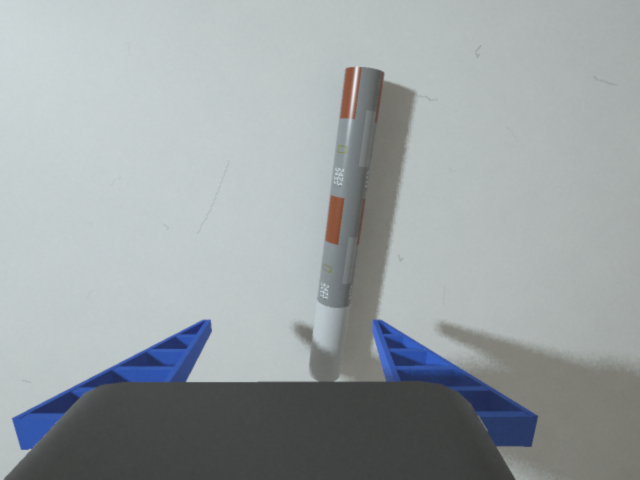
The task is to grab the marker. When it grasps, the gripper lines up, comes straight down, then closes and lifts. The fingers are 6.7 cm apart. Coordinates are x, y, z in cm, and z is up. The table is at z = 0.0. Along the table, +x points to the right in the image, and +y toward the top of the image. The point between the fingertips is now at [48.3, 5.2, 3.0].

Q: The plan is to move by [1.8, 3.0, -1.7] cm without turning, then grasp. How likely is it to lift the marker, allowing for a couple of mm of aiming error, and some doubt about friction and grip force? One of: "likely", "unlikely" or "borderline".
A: borderline

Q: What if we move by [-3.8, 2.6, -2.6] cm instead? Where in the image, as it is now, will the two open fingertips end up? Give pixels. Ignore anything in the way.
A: [142, 247] and [285, 247]

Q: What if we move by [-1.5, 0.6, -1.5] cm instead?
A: [187, 296] and [335, 295]

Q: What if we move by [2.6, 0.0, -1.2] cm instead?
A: [277, 311] and [426, 311]

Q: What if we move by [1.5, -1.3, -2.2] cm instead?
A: [257, 326] and [394, 326]
